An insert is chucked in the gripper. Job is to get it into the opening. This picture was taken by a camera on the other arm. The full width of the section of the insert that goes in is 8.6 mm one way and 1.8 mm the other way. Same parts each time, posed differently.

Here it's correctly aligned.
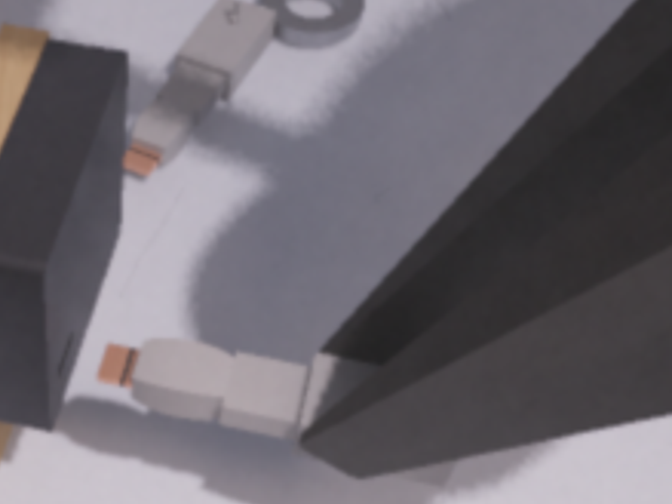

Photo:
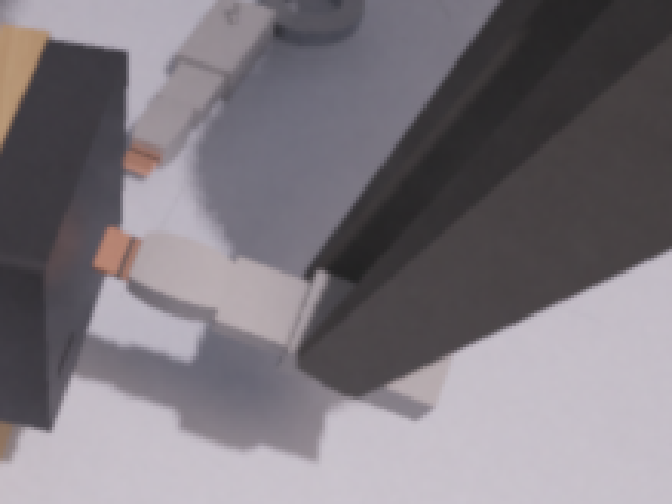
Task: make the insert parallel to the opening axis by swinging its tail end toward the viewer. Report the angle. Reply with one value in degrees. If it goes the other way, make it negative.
5
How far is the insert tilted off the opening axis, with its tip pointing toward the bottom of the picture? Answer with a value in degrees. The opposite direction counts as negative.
-9
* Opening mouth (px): x=65, y=354

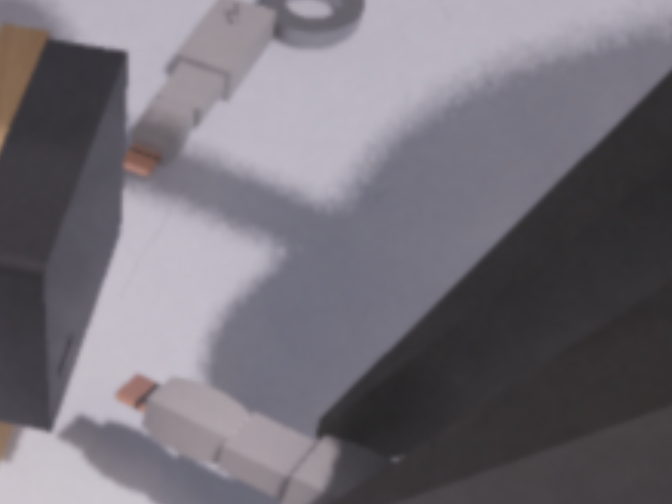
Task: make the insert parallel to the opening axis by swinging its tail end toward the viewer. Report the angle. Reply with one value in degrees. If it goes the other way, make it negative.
-13
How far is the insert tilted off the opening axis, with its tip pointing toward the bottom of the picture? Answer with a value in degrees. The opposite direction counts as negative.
-13
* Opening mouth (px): x=65, y=354

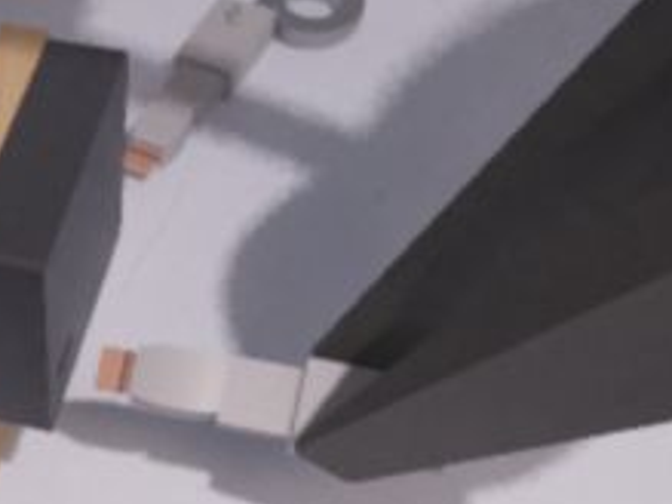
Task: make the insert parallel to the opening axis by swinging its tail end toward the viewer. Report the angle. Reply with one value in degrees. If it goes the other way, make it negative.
3
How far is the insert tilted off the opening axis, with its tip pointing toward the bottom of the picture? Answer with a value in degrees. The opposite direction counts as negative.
1
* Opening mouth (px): x=65, y=354
